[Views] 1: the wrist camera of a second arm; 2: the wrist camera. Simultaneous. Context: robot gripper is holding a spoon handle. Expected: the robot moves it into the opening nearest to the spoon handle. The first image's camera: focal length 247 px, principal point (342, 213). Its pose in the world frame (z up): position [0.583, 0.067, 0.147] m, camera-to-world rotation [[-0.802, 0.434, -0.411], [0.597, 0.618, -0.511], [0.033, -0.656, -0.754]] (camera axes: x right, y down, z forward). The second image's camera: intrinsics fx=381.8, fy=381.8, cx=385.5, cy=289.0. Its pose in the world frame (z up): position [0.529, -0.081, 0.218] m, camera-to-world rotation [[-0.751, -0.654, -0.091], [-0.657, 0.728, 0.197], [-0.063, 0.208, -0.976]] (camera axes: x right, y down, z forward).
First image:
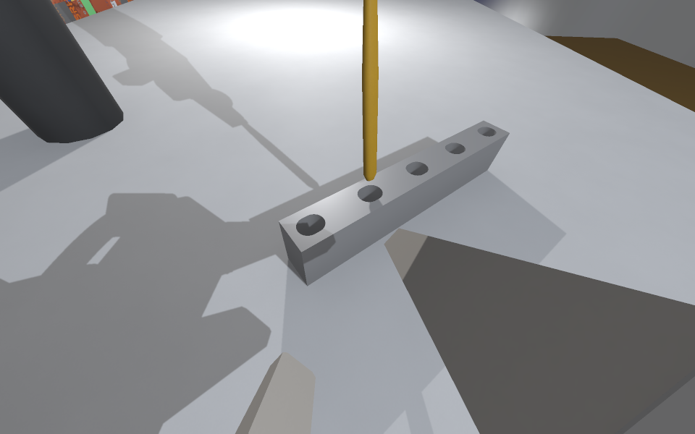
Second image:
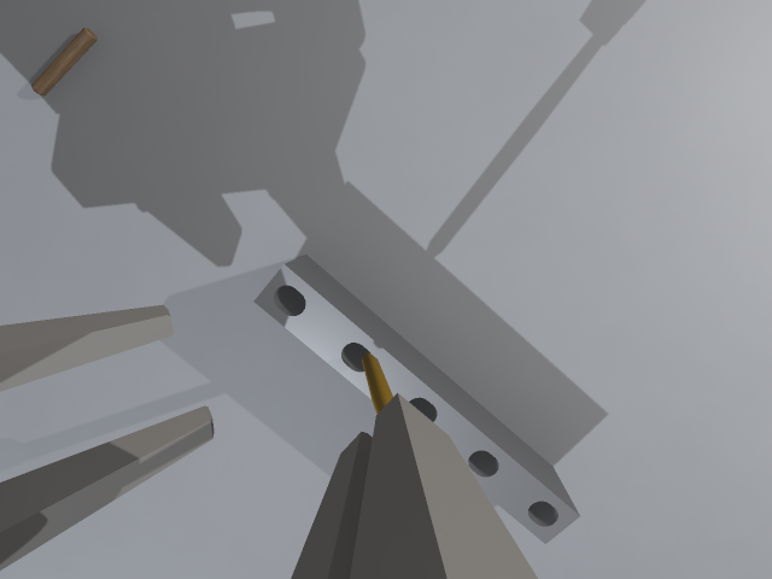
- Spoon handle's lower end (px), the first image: (370, 179)
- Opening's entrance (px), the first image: (370, 193)
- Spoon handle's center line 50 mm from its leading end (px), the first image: (370, 92)
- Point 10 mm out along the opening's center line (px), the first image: (372, 181)
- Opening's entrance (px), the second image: (357, 357)
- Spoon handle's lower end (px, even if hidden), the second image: (369, 358)
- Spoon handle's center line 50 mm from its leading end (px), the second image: (381, 394)
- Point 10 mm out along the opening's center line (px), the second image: (354, 365)
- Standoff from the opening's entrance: 5 mm
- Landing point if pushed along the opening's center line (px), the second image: (370, 354)
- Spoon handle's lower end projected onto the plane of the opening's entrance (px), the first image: (369, 185)
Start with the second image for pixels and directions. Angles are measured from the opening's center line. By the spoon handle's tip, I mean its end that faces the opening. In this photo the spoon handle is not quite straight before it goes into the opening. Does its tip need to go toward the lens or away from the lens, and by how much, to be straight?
Toward the lens, 10.9°
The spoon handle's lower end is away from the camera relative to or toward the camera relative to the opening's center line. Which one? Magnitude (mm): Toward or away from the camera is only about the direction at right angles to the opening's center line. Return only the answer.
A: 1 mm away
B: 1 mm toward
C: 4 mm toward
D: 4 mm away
C
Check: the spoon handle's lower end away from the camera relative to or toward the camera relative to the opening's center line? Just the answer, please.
Toward
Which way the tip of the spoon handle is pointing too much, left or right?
It points too much to the left.
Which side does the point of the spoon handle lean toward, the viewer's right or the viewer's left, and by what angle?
The viewer's left, 8.0°
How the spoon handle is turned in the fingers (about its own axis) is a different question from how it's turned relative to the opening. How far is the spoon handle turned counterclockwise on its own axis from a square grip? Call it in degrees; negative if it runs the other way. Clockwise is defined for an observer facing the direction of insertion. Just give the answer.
-0.1
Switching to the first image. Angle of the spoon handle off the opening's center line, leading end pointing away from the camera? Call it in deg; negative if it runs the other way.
-11.2
